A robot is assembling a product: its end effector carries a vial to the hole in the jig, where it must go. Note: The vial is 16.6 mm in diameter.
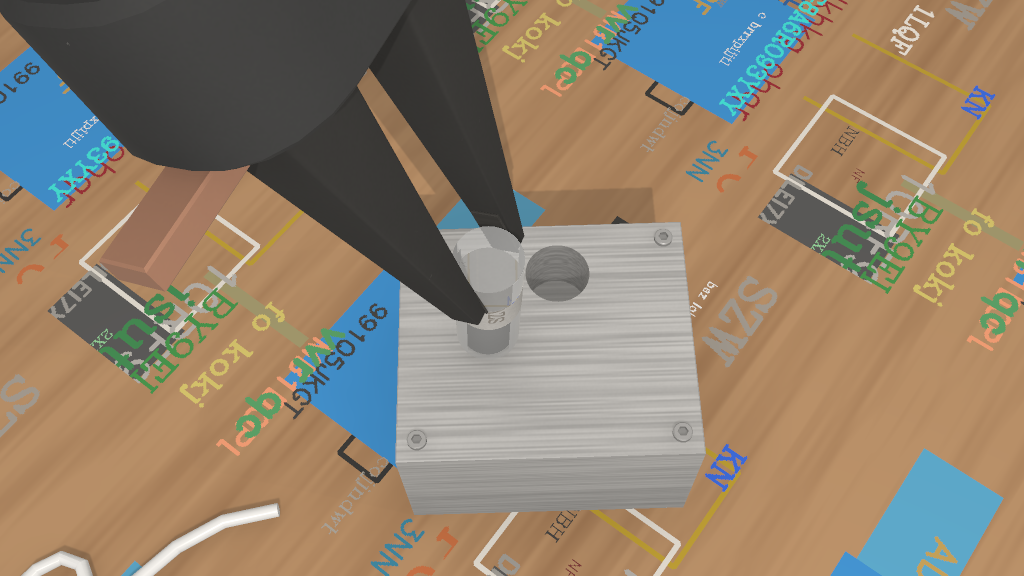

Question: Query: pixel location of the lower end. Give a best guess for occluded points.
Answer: (487, 331)

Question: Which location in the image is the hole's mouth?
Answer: (557, 273)

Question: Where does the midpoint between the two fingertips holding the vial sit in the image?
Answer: (490, 279)

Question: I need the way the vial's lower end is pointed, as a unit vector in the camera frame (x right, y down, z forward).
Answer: [-0.02, 0.38, 0.92]

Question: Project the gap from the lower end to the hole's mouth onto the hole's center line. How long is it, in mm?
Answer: 2.5 mm

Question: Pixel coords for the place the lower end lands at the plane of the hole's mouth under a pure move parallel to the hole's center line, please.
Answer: (488, 335)

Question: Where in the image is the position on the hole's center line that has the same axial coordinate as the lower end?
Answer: (557, 268)

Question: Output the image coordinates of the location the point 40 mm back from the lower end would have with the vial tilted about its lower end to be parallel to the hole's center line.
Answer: (480, 259)

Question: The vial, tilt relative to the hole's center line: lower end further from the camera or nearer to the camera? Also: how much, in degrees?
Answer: Further, 5 degrees

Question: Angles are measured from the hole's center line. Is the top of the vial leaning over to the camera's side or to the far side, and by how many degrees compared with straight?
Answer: To the camera's side, 5 degrees.

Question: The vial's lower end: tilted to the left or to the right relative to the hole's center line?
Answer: Left

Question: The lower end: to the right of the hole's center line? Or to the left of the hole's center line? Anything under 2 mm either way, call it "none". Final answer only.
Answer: Left

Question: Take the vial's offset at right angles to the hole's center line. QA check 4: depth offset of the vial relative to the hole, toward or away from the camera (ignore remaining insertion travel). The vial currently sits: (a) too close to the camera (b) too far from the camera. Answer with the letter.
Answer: a

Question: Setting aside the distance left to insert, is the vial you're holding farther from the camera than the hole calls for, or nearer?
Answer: Nearer
